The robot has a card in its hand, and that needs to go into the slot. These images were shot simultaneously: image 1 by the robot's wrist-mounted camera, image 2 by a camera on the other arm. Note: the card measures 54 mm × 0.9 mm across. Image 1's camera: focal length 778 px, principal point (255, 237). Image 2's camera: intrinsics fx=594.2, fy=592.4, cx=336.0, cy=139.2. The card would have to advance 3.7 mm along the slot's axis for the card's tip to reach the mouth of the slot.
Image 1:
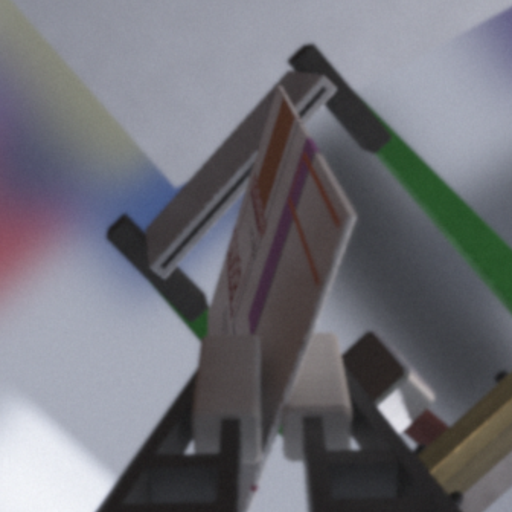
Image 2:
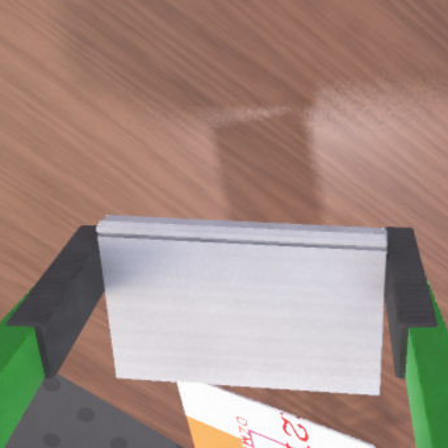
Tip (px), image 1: (243, 204)
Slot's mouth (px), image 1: (242, 178)
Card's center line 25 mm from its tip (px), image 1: (249, 243)
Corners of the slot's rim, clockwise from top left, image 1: (320, 89), (324, 93), (166, 266), (162, 263)
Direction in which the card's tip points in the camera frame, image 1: [-0.06, -0.34, 0.94]
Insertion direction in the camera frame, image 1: [-0.16, -0.24, 0.96]
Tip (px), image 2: (263, 405)
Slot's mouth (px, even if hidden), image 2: (248, 380)
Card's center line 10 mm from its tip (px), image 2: (271, 440)
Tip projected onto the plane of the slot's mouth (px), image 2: (263, 391)
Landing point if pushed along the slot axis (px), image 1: (240, 200)

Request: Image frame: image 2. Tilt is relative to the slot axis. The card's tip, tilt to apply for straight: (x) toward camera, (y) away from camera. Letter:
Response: x

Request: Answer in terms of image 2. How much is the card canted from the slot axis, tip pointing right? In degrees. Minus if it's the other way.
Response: -8

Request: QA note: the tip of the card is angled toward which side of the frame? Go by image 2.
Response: Left

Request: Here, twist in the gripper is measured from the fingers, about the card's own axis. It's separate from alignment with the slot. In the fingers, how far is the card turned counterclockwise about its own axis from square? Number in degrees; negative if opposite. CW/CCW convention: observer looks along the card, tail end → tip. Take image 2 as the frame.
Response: -19

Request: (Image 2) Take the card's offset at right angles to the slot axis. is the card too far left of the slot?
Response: no

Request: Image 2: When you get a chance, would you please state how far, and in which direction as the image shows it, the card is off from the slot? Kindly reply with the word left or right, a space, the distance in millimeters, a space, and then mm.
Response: right 3.2 mm

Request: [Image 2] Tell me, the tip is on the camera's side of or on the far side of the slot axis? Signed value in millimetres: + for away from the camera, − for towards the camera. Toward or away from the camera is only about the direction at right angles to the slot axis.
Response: -3.9

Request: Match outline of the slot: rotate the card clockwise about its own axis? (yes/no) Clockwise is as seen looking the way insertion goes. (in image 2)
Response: Yes
